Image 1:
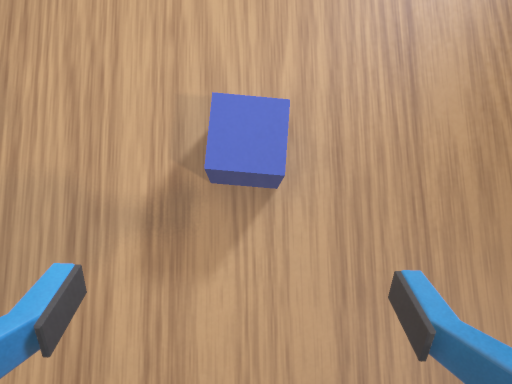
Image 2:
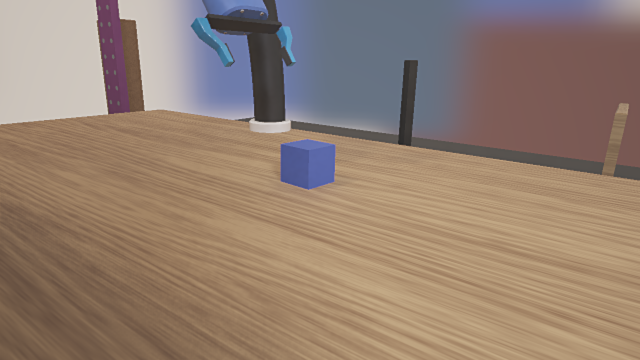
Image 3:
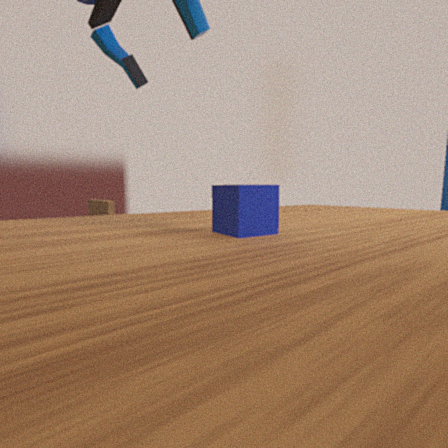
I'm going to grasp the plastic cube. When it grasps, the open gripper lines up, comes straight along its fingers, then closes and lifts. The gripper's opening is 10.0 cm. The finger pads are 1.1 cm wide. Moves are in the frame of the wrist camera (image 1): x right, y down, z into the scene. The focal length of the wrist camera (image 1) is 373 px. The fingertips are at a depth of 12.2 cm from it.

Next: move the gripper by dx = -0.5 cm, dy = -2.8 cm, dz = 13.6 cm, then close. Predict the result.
The fingers miss it, and close on air.

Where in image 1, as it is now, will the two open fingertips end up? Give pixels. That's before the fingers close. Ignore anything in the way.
(168, 191) and (312, 195)

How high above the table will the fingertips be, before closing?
1.3 cm

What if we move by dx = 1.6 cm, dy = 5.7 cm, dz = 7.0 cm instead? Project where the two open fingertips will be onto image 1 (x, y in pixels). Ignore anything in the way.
(179, 357) and (372, 359)

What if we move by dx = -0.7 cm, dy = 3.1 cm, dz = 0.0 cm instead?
(61, 374) and (368, 377)
